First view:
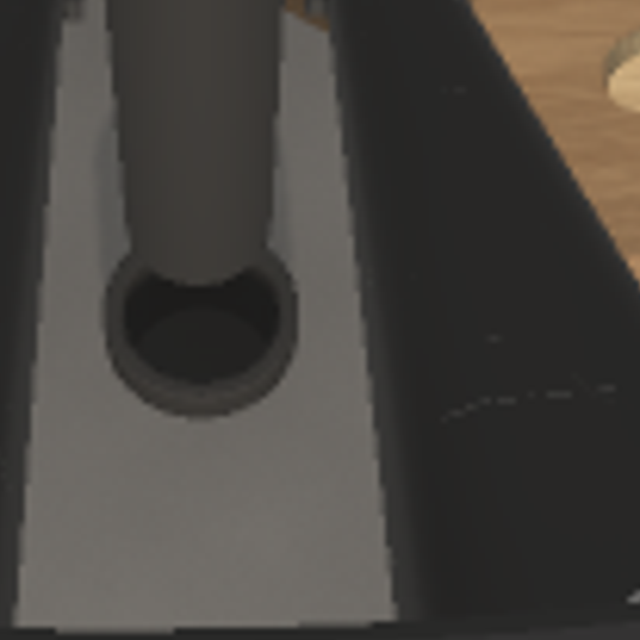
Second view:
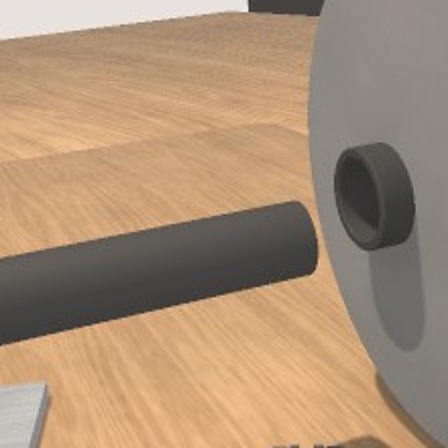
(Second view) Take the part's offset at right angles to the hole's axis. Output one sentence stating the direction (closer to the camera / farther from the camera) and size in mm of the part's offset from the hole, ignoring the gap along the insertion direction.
The part is 2 mm farther from the camera.
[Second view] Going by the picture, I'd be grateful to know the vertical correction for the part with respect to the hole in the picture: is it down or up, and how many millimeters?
Up, 6 mm
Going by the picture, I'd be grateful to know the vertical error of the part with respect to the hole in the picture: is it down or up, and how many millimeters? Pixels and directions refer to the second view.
Down, 6 mm
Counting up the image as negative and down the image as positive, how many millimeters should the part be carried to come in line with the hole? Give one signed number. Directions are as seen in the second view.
-6 mm
